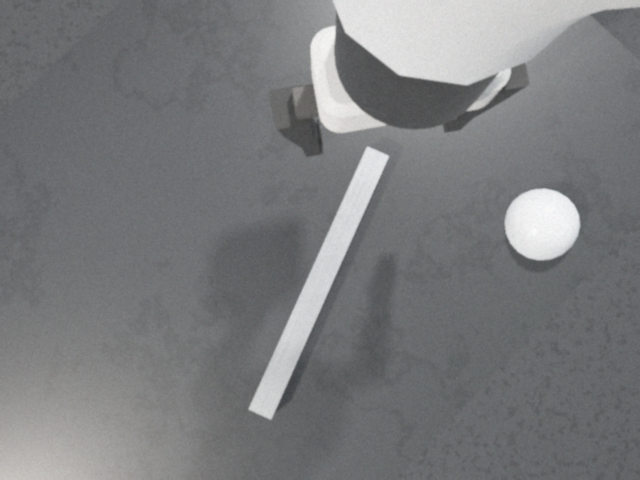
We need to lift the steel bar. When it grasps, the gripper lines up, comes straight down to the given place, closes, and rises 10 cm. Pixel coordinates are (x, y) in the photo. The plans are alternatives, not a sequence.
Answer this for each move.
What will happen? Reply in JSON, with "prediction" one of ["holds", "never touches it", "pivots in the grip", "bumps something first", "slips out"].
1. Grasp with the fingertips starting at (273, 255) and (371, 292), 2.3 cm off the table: {"prediction": "never touches it"}
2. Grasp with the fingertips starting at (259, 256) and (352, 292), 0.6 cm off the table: {"prediction": "holds"}
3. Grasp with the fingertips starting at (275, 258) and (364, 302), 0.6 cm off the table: {"prediction": "holds"}
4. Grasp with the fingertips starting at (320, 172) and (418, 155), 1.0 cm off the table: {"prediction": "pivots in the grip"}
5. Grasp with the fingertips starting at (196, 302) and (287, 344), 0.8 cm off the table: {"prediction": "bumps something first"}
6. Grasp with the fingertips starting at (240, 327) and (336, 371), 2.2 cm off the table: {"prediction": "never touches it"}
